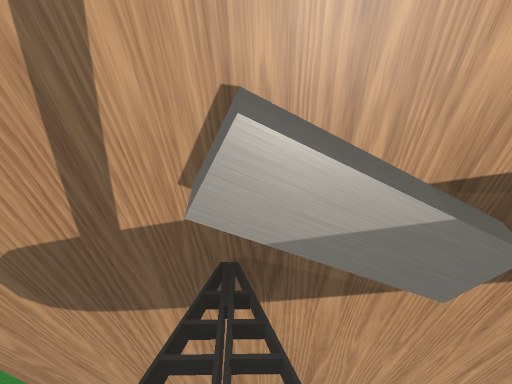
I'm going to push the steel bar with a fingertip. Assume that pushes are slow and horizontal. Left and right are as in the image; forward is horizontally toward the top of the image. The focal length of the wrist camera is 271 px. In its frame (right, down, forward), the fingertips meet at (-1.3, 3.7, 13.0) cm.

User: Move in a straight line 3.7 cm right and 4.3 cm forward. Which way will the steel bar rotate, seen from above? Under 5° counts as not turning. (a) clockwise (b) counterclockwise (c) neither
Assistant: a

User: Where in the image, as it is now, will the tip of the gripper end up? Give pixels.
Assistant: (320, 203)

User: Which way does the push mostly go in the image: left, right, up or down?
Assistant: right

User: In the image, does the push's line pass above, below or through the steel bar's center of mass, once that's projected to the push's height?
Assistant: Above it
